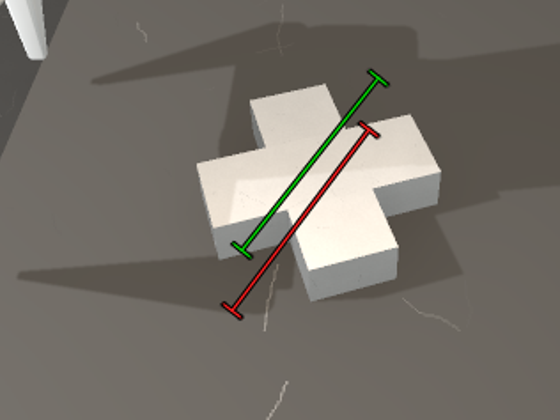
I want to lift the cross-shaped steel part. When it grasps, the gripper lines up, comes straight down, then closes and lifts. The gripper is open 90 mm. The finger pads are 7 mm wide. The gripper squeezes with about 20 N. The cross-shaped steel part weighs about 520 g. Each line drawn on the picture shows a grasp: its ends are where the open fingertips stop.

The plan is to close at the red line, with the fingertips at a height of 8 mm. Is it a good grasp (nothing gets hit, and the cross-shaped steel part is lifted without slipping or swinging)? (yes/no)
yes
